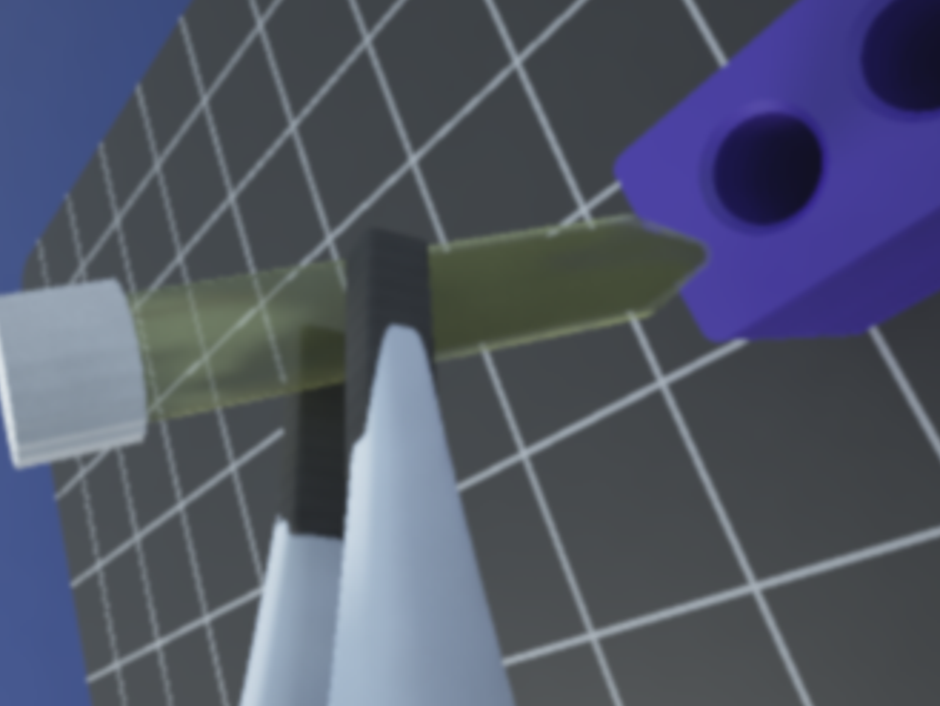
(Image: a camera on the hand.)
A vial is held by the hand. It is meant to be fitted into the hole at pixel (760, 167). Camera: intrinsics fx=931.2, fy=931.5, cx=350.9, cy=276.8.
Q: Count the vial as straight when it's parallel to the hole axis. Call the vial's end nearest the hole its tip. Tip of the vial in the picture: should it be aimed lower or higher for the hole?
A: lower
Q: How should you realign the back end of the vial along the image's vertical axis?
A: Tilt it up
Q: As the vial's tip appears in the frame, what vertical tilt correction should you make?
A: Tip tilted down
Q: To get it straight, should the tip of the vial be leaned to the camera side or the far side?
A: Lean it 13° to the far side.
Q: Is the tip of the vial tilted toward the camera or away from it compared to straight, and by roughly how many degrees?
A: Toward the camera, 13°
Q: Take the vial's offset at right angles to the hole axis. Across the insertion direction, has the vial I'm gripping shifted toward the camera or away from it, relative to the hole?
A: It has shifted away from the camera.
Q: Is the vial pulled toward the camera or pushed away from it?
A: pushed
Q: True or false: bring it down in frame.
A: False
